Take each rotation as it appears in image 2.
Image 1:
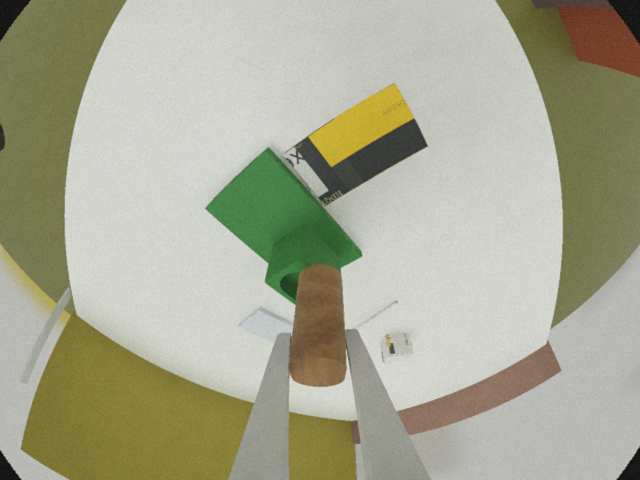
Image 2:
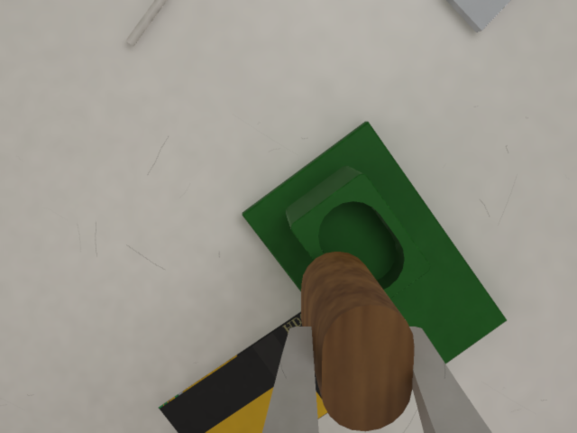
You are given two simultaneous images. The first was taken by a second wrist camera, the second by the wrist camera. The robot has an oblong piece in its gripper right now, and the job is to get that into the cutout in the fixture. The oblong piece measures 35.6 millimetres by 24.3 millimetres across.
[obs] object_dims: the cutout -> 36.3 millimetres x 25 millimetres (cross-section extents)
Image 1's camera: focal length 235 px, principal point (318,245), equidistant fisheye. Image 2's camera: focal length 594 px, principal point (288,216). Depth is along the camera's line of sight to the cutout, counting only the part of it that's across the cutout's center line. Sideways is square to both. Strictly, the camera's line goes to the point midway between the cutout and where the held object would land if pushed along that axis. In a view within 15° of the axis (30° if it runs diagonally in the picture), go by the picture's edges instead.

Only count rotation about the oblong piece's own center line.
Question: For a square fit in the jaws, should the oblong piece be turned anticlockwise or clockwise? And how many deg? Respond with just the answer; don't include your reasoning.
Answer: 0°

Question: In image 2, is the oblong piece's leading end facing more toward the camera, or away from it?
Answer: away
